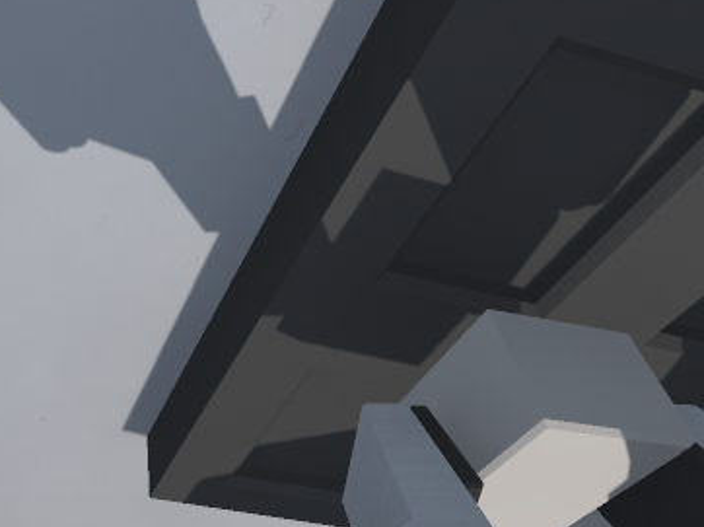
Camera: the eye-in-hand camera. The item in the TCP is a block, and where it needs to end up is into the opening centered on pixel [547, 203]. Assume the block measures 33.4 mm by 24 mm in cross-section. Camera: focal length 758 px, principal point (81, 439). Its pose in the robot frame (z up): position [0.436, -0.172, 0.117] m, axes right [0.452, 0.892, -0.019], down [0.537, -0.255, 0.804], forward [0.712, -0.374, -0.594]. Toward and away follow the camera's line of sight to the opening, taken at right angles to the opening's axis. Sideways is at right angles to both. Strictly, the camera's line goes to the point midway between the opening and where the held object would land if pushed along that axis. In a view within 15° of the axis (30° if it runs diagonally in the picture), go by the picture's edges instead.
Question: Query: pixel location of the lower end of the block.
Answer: (478, 391)

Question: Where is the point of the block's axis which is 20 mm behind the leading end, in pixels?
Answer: (529, 500)

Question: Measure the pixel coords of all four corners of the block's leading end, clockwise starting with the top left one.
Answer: (486, 309), (616, 332), (473, 455), (362, 442)

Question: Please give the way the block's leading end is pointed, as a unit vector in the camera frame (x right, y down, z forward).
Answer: [-0.05, -0.81, 0.58]

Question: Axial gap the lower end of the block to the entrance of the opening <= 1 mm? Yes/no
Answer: No

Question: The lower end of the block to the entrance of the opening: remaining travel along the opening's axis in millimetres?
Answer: 19.7 mm

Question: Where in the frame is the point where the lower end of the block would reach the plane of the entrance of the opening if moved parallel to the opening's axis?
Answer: (445, 304)

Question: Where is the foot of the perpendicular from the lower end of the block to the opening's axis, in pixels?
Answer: (598, 293)

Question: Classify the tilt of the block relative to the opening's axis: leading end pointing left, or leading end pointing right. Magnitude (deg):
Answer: Left, 3 degrees

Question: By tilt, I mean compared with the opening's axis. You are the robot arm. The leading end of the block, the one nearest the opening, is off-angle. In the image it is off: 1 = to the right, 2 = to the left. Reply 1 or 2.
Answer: 2

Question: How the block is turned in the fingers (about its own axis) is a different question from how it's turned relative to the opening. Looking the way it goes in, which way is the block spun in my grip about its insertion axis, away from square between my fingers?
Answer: Clockwise

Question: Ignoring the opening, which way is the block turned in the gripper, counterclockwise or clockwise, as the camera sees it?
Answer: It's turned clockwise in the gripper.

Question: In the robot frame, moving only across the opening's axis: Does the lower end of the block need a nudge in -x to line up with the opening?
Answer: Yes

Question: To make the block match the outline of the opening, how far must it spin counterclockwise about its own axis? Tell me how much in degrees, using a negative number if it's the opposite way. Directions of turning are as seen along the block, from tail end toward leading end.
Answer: 0

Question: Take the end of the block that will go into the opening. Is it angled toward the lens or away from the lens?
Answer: Toward the lens

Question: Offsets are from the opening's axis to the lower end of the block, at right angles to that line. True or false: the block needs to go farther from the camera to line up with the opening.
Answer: False

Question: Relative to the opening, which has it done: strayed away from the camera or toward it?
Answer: away

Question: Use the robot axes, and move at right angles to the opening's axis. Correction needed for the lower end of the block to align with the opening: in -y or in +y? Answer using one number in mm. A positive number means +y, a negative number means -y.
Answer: +16.0

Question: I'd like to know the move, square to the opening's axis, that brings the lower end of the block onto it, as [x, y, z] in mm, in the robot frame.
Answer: [-15.3, 16.0, 0.0]

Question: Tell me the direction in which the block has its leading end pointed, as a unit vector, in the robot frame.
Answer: [-0.04, -0.06, -1.00]

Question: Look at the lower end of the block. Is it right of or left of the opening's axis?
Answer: Left
